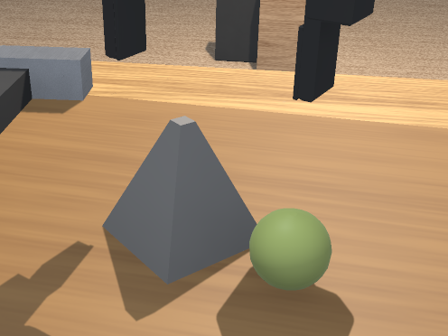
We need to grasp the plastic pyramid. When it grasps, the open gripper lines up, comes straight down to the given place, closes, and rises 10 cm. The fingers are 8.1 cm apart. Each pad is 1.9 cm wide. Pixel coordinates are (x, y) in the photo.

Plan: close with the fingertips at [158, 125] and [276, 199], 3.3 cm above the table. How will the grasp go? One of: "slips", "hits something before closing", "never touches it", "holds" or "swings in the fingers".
holds
